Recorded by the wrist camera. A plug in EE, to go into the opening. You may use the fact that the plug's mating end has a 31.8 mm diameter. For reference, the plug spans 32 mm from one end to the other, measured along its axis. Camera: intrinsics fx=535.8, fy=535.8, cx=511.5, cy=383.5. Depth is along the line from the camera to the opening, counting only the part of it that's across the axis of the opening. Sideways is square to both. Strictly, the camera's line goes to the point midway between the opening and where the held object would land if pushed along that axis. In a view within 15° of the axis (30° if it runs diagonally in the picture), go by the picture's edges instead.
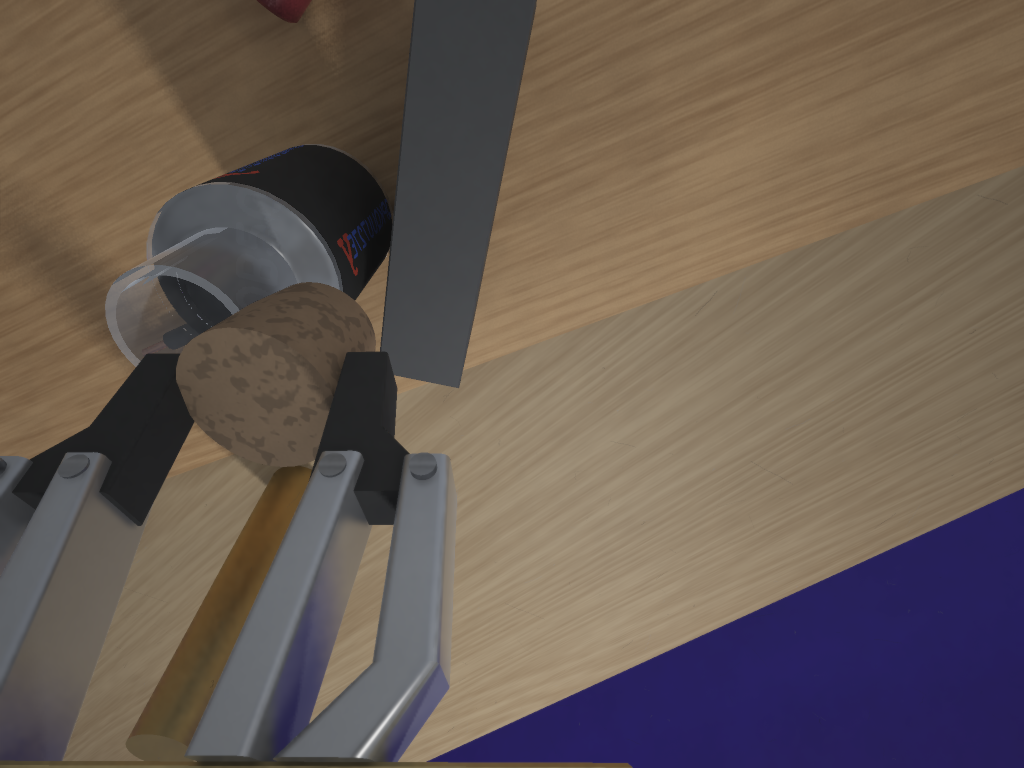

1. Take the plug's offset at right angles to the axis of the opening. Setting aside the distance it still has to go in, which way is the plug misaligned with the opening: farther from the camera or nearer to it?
Nearer
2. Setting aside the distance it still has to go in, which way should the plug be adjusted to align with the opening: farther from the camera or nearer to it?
Farther
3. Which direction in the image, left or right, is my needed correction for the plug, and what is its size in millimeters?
Left, 24 mm
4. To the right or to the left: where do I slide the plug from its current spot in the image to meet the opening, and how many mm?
To the left, 24 mm
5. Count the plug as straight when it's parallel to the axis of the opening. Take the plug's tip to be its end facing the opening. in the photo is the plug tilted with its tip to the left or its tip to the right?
right
